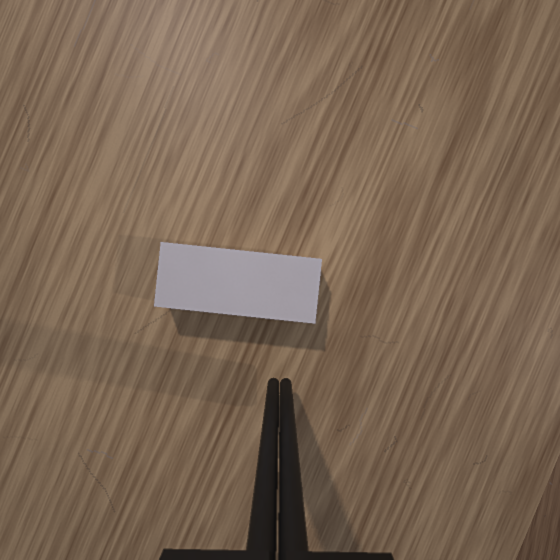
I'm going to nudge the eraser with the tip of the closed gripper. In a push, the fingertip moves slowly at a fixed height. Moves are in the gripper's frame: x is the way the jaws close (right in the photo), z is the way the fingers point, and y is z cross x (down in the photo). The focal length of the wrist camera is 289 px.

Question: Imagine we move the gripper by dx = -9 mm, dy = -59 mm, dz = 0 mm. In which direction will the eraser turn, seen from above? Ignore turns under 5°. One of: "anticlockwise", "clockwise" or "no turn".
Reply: anticlockwise

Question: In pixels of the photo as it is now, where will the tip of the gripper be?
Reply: [258, 249]
